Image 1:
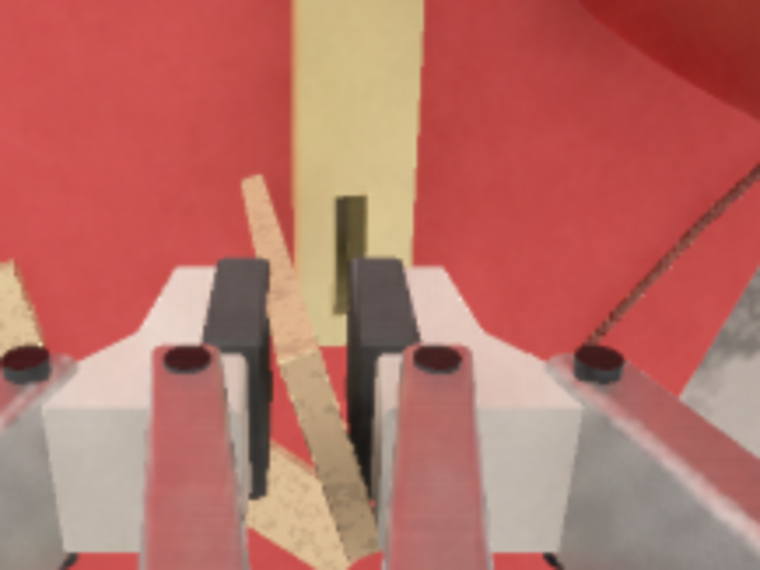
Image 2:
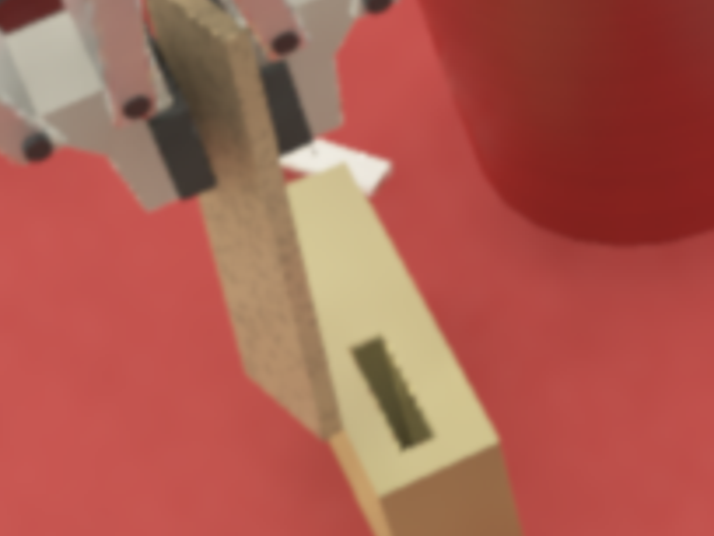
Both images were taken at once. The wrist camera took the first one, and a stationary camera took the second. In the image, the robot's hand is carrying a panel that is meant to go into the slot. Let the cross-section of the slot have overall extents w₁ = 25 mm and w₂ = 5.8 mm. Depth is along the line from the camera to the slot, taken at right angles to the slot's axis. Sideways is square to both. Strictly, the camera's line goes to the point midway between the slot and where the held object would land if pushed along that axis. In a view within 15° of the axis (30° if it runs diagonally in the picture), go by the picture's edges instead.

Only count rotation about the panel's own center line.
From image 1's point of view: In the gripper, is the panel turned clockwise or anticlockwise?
Anticlockwise
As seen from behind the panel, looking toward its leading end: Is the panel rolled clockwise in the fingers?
No
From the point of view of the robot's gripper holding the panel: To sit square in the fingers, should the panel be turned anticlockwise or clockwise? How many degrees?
Clockwise, 17 degrees
